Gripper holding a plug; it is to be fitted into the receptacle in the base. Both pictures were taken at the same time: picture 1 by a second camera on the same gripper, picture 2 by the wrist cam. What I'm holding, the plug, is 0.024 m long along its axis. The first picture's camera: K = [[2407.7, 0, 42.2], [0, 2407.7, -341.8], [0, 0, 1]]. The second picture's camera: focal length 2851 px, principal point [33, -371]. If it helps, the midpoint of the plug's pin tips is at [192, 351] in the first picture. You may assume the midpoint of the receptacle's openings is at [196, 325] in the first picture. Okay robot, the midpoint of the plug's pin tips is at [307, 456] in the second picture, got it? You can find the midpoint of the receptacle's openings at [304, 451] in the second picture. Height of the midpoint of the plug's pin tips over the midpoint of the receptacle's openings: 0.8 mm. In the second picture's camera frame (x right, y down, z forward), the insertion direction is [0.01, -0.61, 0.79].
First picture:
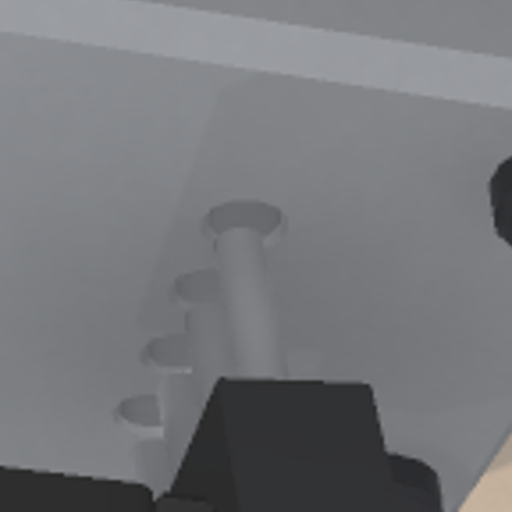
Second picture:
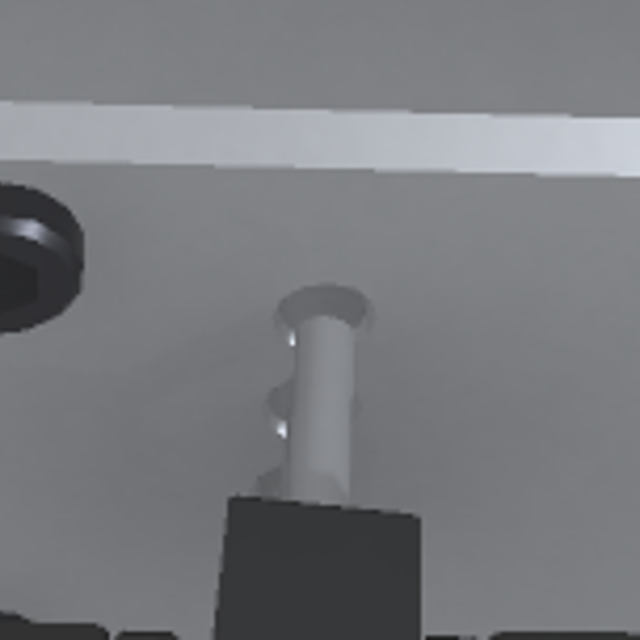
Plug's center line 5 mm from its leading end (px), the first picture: [210, 455]
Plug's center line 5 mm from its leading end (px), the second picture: [301, 580]
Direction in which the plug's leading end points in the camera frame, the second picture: [0.11, -0.66, 0.75]
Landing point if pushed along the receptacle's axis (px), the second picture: [305, 437]
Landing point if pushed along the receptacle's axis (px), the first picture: [192, 335]
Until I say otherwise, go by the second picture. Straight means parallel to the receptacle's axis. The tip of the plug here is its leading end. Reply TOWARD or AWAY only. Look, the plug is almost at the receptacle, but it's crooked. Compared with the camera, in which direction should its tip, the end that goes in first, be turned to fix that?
AWAY
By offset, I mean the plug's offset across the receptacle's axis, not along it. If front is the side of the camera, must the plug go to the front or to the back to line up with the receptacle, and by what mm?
To the back, 0.8 mm.
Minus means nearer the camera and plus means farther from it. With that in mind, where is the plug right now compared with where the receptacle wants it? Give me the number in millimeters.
-0.8 mm
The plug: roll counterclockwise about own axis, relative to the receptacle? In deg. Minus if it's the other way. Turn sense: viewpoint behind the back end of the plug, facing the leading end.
+1
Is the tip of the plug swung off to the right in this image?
Yes.
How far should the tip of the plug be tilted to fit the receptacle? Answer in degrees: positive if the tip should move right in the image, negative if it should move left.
-6°
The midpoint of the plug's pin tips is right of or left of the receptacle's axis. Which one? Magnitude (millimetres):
Right, 0.1 mm
